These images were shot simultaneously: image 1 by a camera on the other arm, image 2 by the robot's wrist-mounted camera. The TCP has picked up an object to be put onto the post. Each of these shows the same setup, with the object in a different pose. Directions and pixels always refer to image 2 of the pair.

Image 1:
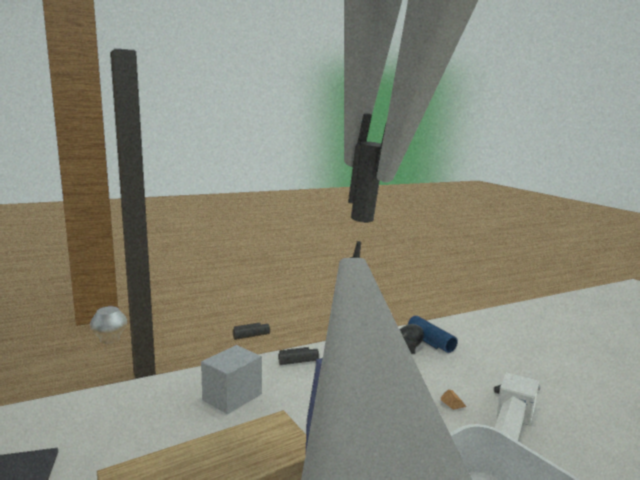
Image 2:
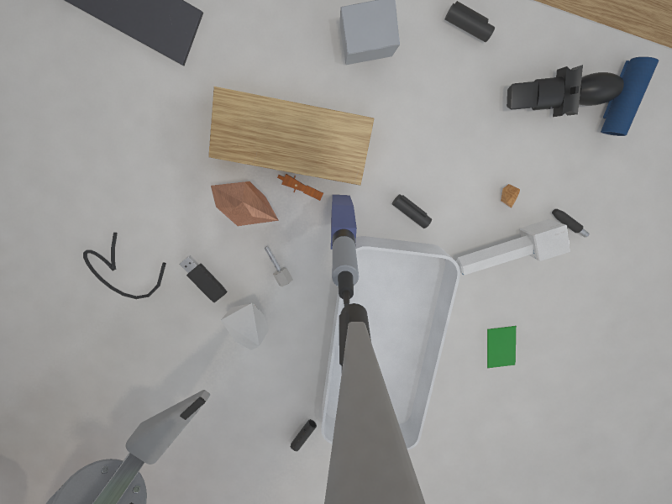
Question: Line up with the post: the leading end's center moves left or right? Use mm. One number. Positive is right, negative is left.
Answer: -3.0
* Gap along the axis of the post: 10.7 mm

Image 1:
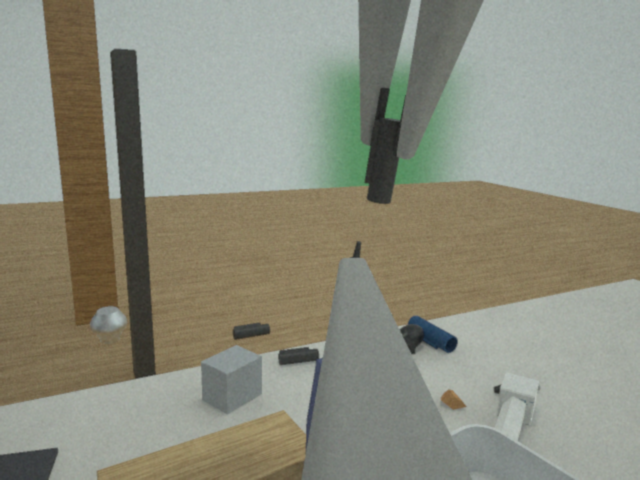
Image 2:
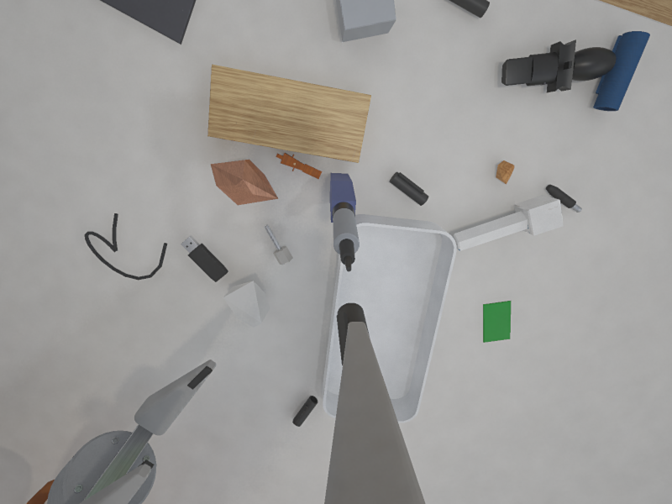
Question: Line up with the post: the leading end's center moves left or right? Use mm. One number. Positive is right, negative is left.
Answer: 1.1
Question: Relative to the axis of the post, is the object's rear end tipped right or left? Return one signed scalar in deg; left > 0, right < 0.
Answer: -3
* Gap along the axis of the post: 24.4 mm
